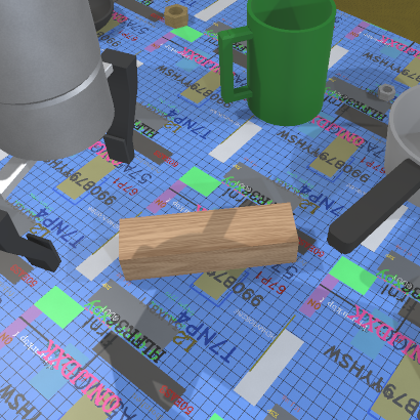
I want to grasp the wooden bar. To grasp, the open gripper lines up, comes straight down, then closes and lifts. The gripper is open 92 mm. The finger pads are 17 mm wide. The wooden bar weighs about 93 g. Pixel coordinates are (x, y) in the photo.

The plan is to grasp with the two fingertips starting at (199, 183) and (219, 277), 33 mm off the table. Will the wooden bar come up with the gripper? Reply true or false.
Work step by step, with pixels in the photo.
Way in: clear.
Between the pads: nothing. They close 4 mm short of it.
Answer: false
